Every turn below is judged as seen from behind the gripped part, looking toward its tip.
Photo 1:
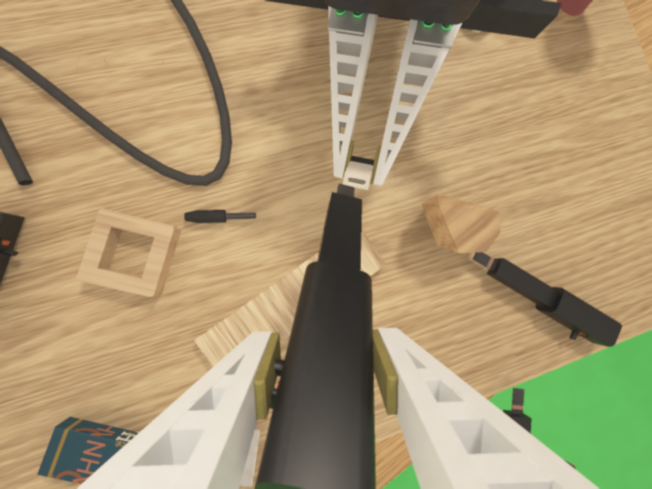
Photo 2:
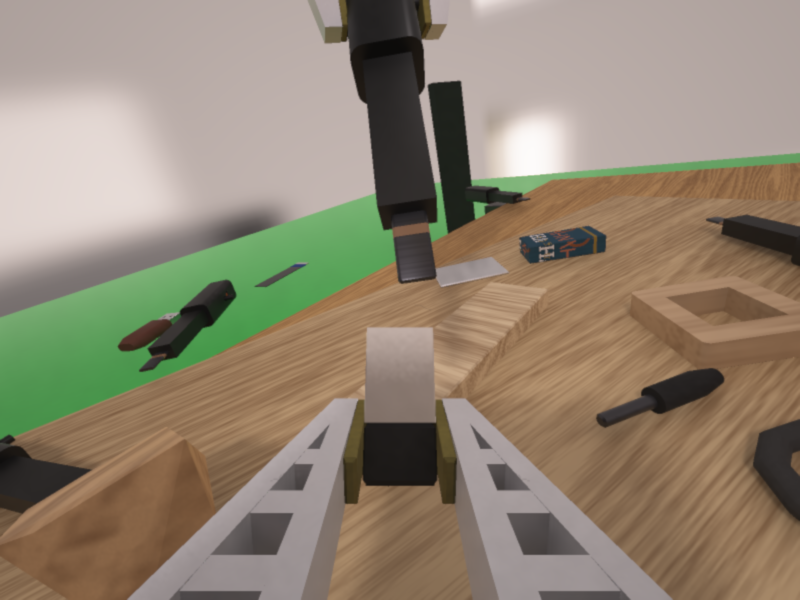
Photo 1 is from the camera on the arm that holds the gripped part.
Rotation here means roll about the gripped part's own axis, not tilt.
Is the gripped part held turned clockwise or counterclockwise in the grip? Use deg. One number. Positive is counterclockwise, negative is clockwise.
-13
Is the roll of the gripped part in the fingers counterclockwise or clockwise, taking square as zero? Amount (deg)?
clockwise, 13°
